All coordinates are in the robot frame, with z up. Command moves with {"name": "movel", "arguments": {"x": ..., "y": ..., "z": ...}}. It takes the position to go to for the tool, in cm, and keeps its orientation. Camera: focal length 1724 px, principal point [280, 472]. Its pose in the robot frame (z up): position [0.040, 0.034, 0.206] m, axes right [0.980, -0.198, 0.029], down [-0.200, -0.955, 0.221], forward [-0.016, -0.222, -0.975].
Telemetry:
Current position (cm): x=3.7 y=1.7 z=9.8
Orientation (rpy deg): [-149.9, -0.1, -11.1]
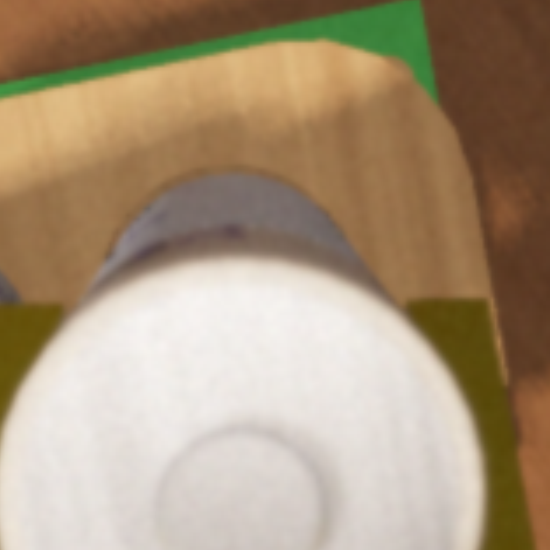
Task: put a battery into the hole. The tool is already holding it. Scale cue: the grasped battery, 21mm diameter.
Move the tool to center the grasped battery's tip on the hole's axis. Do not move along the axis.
{"name": "movel", "arguments": {"x": 3.7, "y": 1.6, "z": 9.8}}

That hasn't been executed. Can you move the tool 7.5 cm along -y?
{"name": "movel", "arguments": {"x": 3.7, "y": -5.8, "z": 9.8}}
